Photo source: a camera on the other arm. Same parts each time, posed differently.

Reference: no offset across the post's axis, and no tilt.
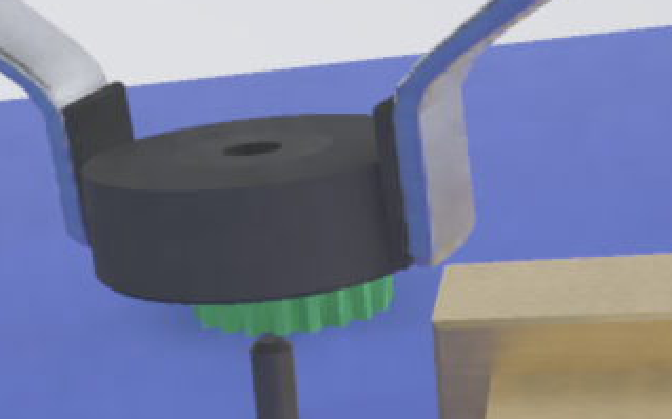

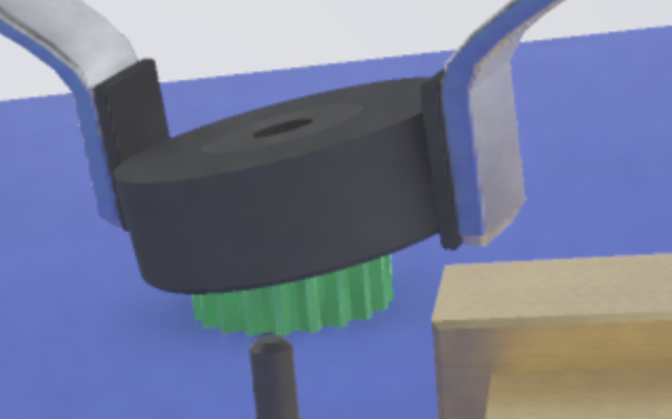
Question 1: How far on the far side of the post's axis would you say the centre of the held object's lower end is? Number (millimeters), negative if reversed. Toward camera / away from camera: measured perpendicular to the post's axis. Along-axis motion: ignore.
-4.0

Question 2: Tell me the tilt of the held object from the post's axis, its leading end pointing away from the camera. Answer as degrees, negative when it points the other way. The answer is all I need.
-1.5

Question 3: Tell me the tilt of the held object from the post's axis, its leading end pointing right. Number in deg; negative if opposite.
8.6

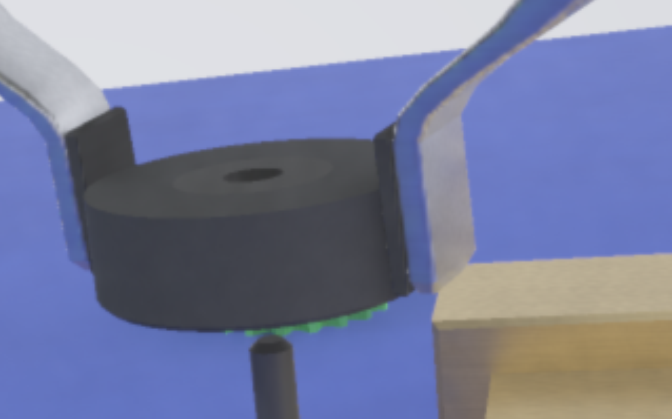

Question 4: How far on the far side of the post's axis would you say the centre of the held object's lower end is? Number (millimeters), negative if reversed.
-0.2

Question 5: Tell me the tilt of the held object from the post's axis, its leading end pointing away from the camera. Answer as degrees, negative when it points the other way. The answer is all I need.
-0.2

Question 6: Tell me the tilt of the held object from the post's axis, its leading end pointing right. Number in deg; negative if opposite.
0.1

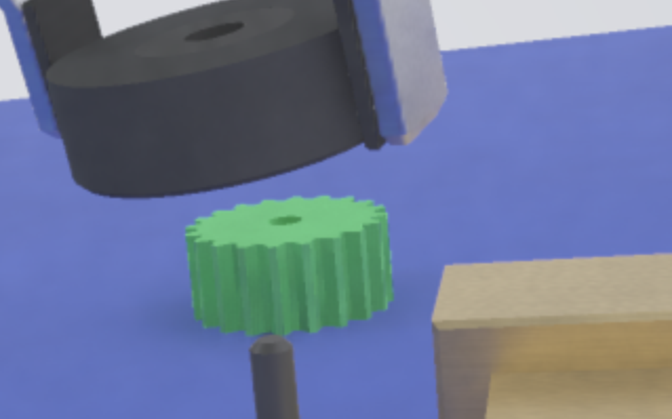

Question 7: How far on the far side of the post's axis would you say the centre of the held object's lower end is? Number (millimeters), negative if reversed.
0.9

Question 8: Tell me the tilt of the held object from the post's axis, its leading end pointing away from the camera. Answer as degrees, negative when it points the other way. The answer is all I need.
3.2

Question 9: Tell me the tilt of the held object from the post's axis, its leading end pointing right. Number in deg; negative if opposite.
6.9
